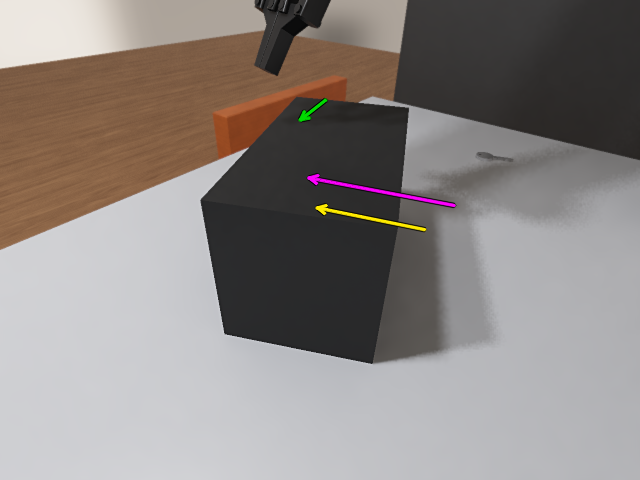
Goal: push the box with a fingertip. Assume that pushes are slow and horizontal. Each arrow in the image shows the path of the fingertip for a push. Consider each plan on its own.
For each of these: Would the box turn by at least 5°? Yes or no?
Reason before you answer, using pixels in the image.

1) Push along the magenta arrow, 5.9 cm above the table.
Center of mass: (327, 207)
Path: (454, 205) to (309, 177)
Looking along the push, its line passes 1.7 cm right of the center of mass.
Pushing on the right turns it counterclockwise.
Answer: Yes

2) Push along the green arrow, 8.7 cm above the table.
Center of mass: (327, 207)
Path: (325, 100) to (300, 119)
Looking along the push, its line passes 4.4 cm right of the center of mass.
Pushing on the right turns it counterclockwise.
Answer: Yes
